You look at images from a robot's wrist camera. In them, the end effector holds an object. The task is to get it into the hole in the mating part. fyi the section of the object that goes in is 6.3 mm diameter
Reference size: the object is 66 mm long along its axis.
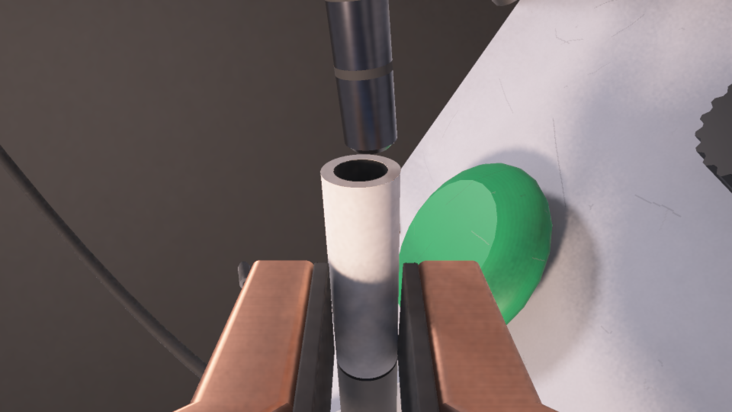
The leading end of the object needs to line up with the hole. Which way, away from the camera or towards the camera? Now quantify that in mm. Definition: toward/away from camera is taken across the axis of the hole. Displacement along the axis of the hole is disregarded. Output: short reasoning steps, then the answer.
Tip at x=371, y=146, hole at x=360, y=170
Gap along the axis ≈ 2.4 mm
Pushed straight in, it lands at x=371, y=164
Its miss has a component of 5.8 px away from the camera
Scale that way ≈ 3.34 px/mm
Offset = 5.8 / 3.34 = 1.7 mm
Answer: 1.7 mm towards
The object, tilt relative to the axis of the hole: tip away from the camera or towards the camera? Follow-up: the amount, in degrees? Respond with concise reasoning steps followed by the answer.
If it were straight, the object would be seen about 69° from end-on
It's seen about 65° from end-on
Its rear end leans 69 - 65 = 4° towards the camera, so its tip points away from the camera
Answer: 4 degrees away
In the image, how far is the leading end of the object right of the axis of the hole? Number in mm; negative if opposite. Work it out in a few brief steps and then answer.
Tip at x=371, y=146, hole at x=360, y=170
Gap along the axis ≈ 2.4 mm
Pushed straight in, it lands at x=371, y=164
Its miss has a component of 11.2 px right
Scale that way ≈ 8.2 px/mm
Offset = 11.2 / 8.2 = 1.4 mm
Answer: 1.4
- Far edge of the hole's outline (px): x=360, y=159
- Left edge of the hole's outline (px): x=333, y=170
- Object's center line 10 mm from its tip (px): x=362, y=62
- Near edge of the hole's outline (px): x=360, y=182
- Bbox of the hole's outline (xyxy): [333, 159, 387, 182]
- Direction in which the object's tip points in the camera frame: [0.10, 0.83, 0.54]
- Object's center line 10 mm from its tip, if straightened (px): x=369, y=60
